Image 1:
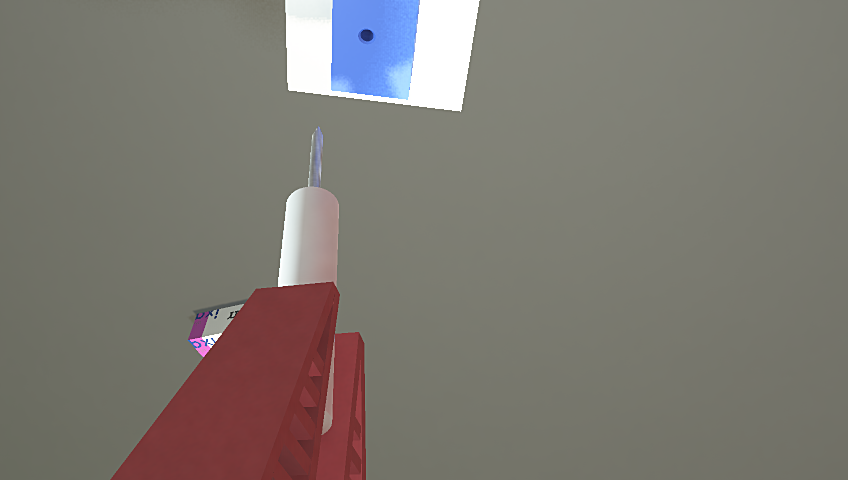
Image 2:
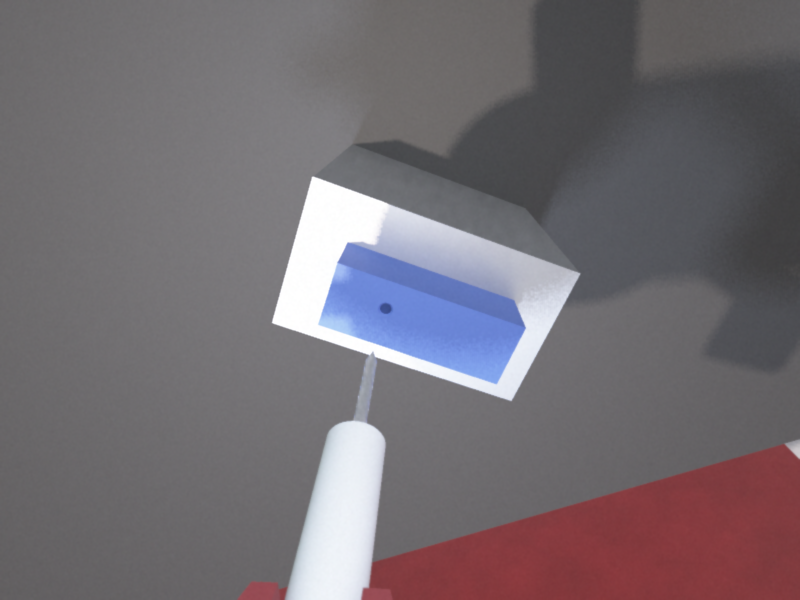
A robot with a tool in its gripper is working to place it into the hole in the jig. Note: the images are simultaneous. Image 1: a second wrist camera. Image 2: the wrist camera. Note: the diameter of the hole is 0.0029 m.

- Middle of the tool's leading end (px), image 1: (318, 126)
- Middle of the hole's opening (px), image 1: (366, 36)
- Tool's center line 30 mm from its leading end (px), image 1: (310, 237)
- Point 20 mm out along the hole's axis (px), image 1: (354, 88)
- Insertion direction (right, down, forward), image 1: [0.06, -0.70, 0.71]
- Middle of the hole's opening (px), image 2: (385, 309)
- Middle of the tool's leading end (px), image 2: (373, 351)
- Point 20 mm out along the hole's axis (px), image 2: (379, 349)
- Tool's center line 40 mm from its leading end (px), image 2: (334, 557)
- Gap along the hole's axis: 31.1 mm
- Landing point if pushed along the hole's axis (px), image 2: (384, 288)
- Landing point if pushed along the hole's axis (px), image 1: (341, 41)
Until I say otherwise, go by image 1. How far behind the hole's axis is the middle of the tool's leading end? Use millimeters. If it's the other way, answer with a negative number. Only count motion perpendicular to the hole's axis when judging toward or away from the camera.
3.0
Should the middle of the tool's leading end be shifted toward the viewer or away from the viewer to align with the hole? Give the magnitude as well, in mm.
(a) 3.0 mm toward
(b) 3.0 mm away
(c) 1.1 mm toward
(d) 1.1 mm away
a
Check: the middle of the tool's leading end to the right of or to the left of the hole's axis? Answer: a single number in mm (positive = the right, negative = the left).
-4.9
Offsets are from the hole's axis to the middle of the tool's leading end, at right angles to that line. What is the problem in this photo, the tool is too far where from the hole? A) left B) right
A
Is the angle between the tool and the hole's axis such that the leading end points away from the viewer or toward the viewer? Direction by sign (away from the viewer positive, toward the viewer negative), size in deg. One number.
2
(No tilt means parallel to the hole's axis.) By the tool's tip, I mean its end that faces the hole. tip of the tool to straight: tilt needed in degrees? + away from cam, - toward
-2°
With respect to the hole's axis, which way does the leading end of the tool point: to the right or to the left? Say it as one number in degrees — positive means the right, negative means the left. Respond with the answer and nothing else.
-7
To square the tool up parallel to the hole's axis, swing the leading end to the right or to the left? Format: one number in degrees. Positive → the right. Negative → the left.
7
